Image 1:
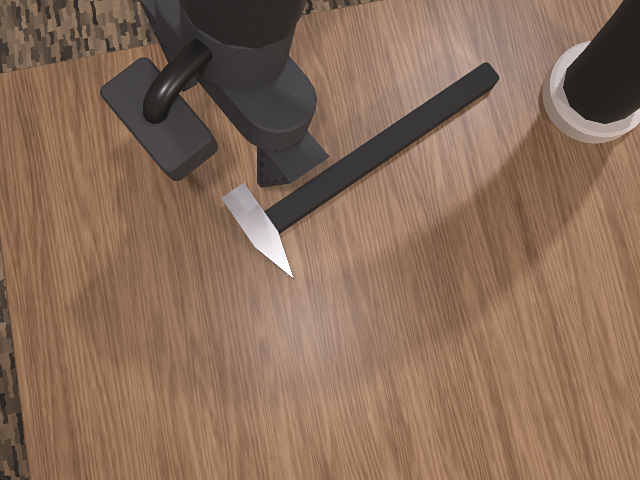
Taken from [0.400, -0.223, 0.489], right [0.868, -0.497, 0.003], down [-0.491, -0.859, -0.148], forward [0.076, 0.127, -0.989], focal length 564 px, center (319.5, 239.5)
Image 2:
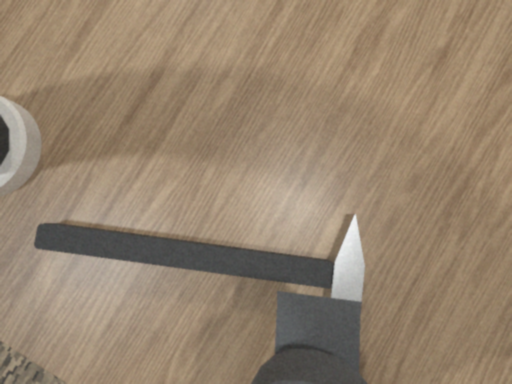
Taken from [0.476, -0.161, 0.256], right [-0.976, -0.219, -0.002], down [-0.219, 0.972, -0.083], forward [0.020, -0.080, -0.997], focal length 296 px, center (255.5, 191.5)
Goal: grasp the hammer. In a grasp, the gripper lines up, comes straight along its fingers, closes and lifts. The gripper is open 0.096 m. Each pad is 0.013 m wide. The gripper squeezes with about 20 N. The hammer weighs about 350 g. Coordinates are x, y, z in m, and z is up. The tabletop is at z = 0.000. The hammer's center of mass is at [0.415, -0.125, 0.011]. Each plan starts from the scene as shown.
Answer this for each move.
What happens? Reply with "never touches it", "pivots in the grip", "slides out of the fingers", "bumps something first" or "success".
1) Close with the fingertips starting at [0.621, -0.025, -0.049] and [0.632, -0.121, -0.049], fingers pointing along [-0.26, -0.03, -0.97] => bumps something first
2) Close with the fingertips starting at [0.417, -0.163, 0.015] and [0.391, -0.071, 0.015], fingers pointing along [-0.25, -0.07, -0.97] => success
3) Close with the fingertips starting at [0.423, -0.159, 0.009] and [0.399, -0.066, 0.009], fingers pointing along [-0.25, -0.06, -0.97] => success
